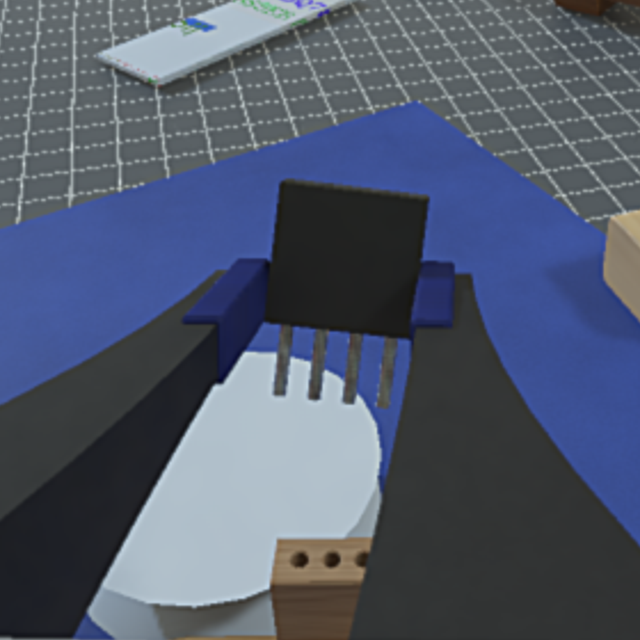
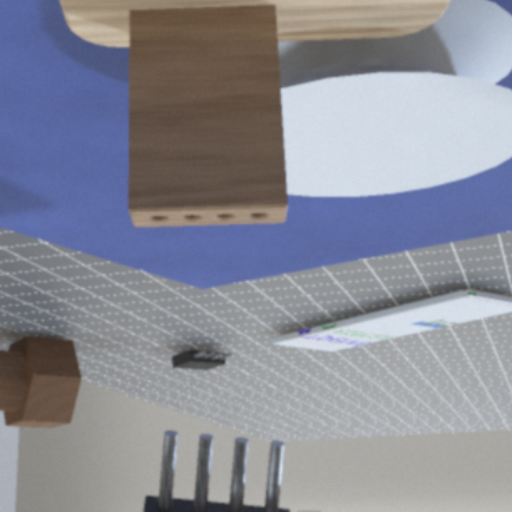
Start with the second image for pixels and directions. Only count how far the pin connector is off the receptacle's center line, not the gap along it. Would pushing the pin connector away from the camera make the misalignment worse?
Yes
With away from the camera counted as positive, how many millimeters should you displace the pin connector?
-3.2 mm
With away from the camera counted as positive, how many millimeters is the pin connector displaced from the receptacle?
3.2 mm
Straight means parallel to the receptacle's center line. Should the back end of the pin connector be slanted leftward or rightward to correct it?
It should be slanted rightward.
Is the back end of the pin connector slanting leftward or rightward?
It slants leftward.
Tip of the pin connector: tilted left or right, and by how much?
Right by 6.5°
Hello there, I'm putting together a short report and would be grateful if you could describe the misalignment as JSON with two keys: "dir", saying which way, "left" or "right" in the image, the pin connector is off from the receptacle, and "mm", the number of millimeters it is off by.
{"dir": "right", "mm": 1.3}
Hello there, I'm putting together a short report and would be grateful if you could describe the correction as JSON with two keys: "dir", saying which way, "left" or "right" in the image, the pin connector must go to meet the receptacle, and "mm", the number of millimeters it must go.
{"dir": "left", "mm": 1.3}
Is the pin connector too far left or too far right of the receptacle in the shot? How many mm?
Right, 1.3 mm
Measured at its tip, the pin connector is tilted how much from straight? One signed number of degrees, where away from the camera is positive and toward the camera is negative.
-28.6°
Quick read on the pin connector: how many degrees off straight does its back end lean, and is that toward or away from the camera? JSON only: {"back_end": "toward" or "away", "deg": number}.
{"back_end": "away", "deg": 28.6}
